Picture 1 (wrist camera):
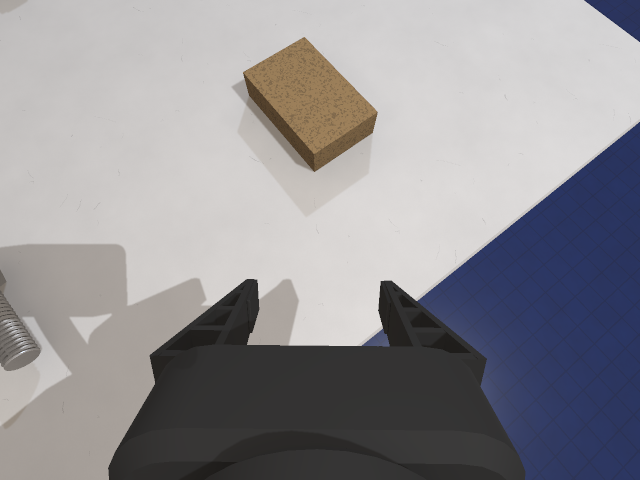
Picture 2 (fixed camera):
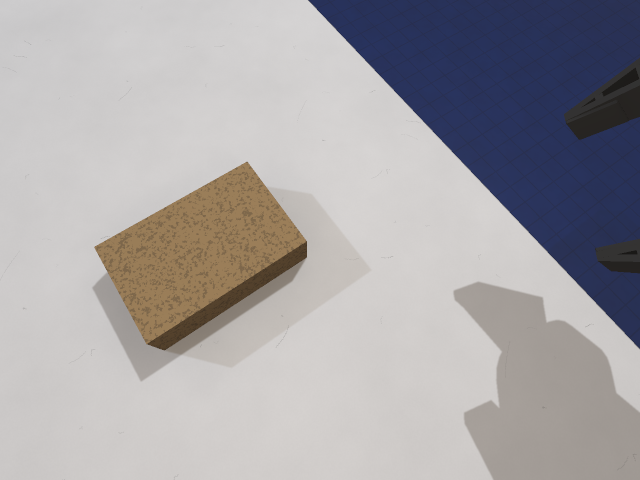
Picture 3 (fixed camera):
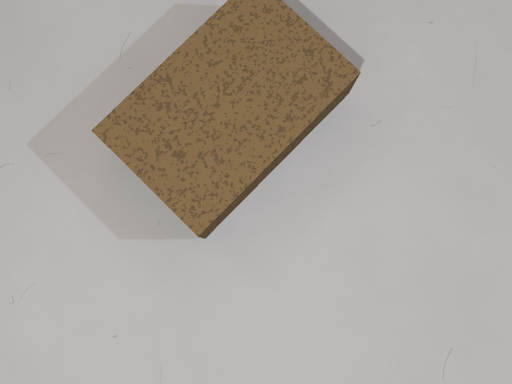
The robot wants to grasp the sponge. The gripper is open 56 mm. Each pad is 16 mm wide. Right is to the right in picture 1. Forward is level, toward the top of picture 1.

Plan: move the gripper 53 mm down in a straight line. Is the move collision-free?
Yes.
